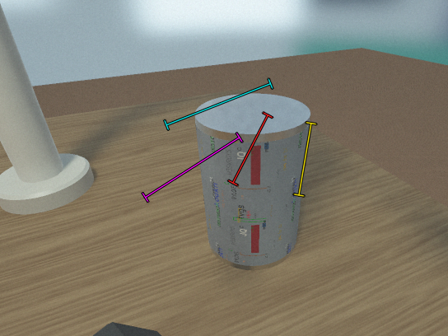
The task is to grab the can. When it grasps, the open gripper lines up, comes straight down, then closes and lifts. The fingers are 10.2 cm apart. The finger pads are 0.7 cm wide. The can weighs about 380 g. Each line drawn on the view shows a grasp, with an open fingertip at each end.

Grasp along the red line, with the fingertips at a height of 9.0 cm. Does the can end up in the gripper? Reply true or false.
true
